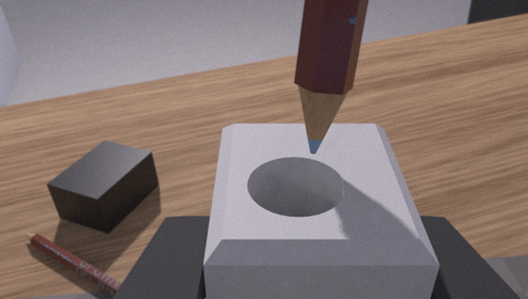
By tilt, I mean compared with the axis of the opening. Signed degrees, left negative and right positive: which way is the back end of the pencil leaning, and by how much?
+4.7°
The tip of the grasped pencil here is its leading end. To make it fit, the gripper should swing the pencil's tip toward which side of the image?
Right
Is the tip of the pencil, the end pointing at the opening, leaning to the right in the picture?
No
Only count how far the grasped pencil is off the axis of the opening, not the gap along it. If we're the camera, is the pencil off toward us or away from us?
away from us
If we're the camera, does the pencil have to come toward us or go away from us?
toward us
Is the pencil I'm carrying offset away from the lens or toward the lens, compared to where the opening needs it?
It's offset away from the lens.
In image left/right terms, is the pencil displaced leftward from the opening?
No
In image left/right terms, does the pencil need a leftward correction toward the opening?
Yes
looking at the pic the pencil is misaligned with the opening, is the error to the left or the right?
to the right
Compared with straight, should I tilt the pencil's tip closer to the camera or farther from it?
Farther from the camera.
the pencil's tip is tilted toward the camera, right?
yes
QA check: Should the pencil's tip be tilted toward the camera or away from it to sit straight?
The tip should be tilted 9.3° away from the camera.
